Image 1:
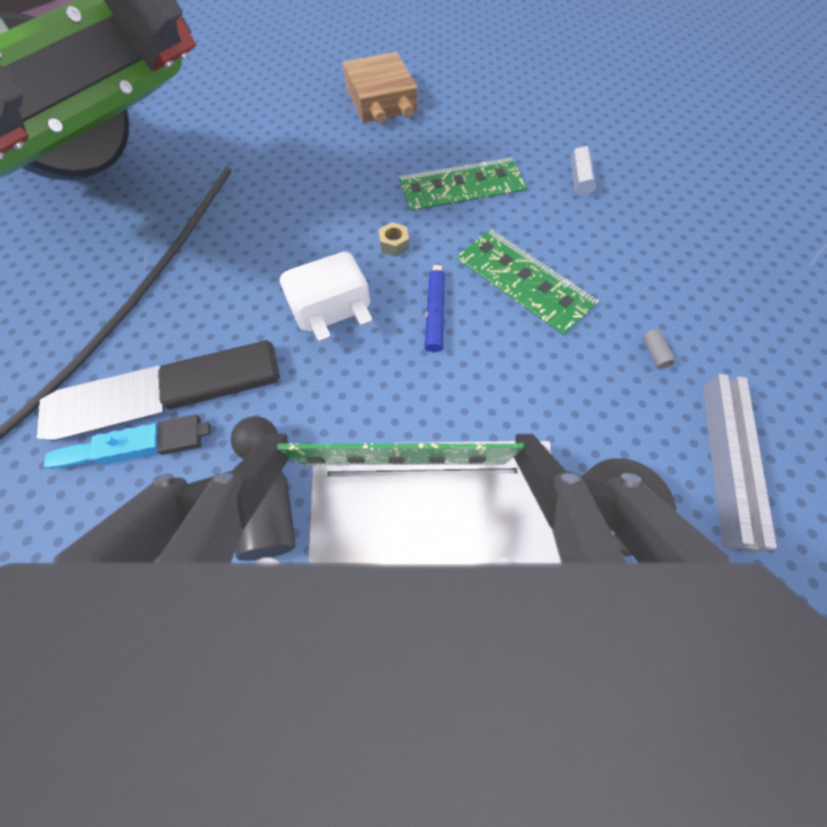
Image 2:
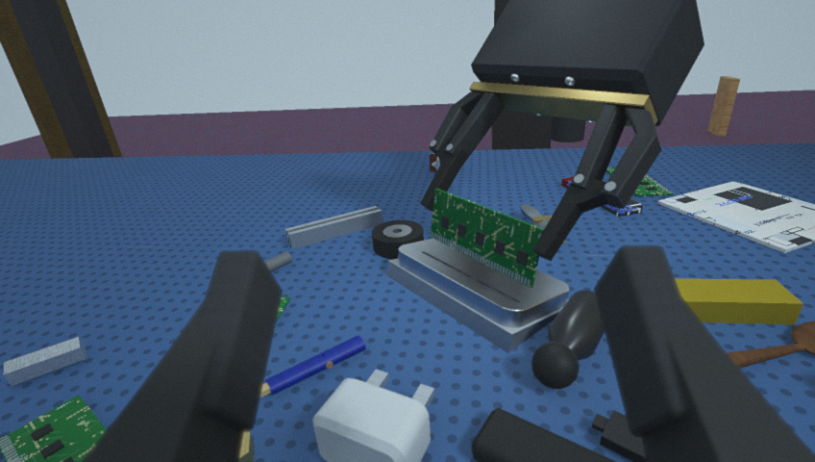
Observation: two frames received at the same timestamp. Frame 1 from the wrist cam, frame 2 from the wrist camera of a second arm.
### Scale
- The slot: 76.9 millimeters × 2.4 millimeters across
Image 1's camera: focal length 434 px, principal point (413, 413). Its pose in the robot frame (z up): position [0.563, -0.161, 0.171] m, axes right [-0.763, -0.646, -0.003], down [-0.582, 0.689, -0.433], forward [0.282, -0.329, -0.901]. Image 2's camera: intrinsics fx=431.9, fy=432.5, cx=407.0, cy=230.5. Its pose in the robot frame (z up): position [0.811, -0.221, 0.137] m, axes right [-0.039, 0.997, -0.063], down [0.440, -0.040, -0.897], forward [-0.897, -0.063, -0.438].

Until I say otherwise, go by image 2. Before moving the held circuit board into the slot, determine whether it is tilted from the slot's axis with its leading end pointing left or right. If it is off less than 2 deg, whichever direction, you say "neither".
neither
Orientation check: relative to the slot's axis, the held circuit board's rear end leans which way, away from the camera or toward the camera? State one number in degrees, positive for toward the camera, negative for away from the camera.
1.5
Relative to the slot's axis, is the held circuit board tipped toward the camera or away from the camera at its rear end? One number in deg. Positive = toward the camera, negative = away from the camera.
1.5
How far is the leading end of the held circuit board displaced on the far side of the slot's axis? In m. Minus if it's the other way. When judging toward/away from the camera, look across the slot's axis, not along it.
-0.0061
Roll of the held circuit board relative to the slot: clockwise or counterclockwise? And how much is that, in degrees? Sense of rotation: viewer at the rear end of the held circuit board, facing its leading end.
Clockwise, 1.0 deg
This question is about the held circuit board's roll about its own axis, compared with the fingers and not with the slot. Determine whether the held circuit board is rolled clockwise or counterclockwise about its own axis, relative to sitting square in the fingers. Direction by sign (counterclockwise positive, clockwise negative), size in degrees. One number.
0.0
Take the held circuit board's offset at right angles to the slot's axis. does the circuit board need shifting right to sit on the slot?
no
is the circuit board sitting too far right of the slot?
yes
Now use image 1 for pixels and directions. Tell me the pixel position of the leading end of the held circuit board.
(403, 463)
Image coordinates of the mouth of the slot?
(422, 472)
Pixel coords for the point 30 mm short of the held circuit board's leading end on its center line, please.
(400, 446)
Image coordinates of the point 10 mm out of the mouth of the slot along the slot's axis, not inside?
(423, 468)
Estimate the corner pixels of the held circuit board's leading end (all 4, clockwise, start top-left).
(307, 461), (500, 460), (500, 465), (307, 465)
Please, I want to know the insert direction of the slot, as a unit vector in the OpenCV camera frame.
[0.00, 0.26, 0.96]
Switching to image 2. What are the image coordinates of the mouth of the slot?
(465, 274)
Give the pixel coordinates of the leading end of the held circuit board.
(475, 259)
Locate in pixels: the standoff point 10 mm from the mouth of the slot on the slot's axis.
(467, 258)
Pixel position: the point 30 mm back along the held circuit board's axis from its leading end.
(483, 208)
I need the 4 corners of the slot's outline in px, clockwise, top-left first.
(422, 252), (424, 251), (519, 301), (516, 302)
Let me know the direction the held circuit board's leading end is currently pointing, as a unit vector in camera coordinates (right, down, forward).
[-0.07, 0.93, 0.36]
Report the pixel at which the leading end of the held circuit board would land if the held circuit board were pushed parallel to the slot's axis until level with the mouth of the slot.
(473, 279)
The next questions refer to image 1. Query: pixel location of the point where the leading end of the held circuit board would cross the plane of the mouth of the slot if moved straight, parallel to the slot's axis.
(404, 468)
